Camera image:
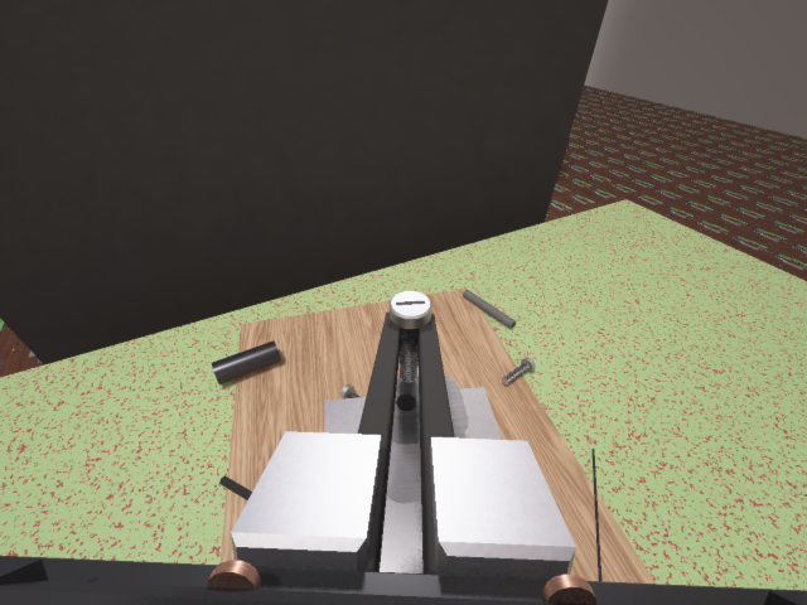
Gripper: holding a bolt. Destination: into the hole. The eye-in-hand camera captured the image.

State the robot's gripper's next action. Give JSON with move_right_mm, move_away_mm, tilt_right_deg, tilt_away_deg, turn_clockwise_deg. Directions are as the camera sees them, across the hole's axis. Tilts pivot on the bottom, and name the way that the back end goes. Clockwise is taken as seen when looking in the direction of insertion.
{"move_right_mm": -0.3, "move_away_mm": -12.1, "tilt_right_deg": 0, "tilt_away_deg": 0, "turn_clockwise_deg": 0}

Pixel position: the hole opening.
x=406, y=402

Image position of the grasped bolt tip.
x=408, y=375

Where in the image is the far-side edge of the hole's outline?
x=406, y=393

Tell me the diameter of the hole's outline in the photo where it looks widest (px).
20 px

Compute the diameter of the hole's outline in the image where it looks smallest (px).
17 px

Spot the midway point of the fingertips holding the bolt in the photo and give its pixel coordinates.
x=409, y=325

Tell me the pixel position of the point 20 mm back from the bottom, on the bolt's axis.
x=409, y=342

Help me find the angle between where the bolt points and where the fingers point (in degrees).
66 deg

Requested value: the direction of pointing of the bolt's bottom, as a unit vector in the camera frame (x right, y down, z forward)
[-0.02, 0.76, 0.65]

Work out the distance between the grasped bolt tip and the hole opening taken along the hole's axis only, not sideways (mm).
2 mm

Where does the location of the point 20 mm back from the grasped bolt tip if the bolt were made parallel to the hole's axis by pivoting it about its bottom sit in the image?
x=409, y=343

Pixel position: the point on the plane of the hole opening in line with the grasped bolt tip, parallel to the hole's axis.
x=408, y=378
